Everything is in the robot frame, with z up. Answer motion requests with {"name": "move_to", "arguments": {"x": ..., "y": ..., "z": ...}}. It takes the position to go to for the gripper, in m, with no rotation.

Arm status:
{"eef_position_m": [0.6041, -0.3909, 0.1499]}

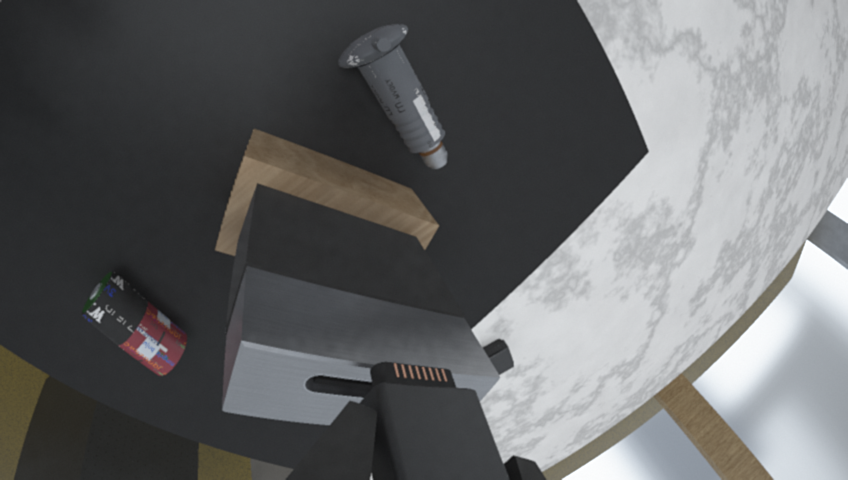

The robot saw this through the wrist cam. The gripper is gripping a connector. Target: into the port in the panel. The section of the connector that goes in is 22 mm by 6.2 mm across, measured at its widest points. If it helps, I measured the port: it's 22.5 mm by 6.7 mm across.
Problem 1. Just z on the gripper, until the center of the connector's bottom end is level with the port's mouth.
{"name": "move_to", "arguments": {"x": 0.6041, "y": -0.3909, "z": 0.1473}}
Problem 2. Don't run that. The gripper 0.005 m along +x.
{"name": "move_to", "arguments": {"x": 0.6091, "y": -0.3909, "z": 0.1499}}
